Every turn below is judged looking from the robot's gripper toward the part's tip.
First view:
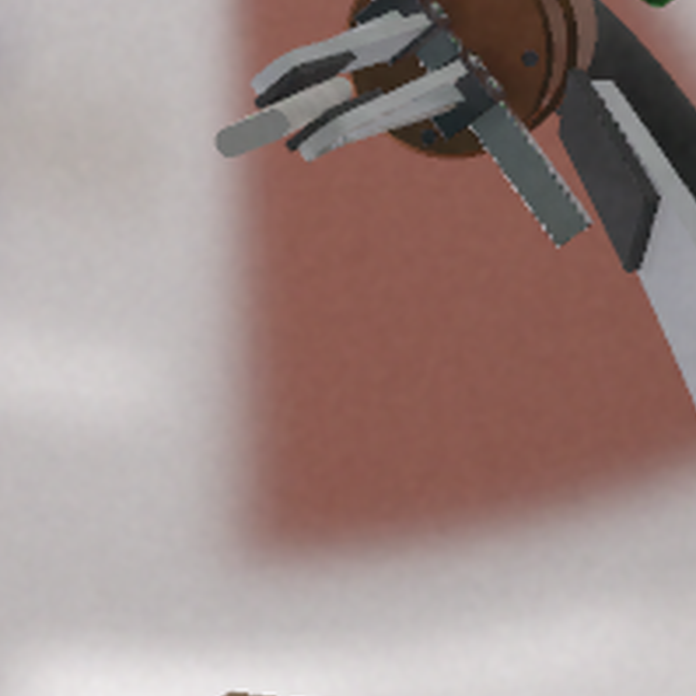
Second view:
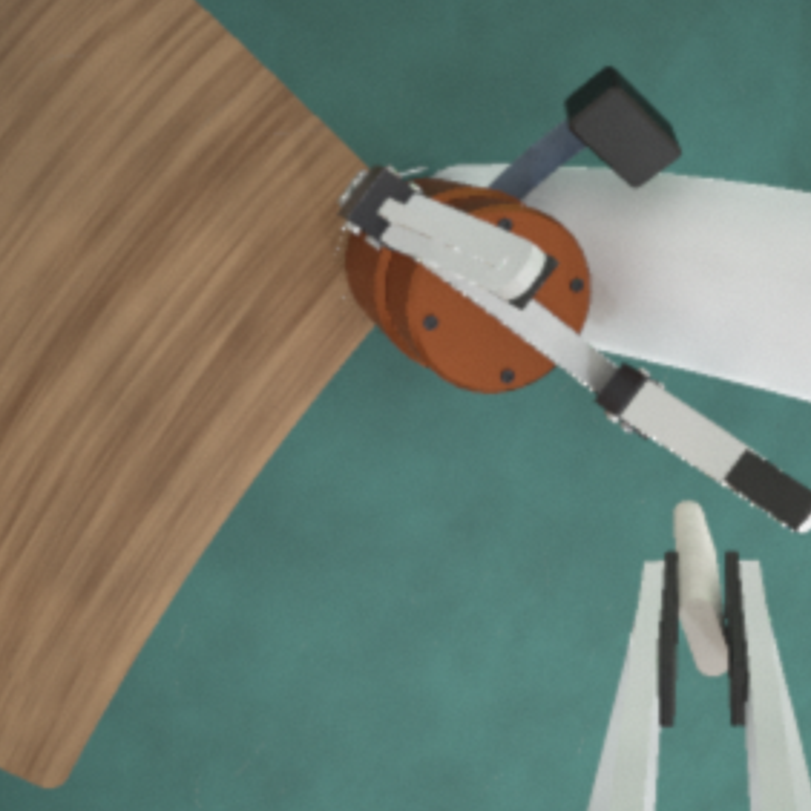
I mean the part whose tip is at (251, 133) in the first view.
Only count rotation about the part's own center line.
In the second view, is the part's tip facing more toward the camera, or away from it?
Away

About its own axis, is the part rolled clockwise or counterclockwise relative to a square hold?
Counterclockwise

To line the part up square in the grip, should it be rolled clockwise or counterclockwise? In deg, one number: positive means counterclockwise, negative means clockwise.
-16
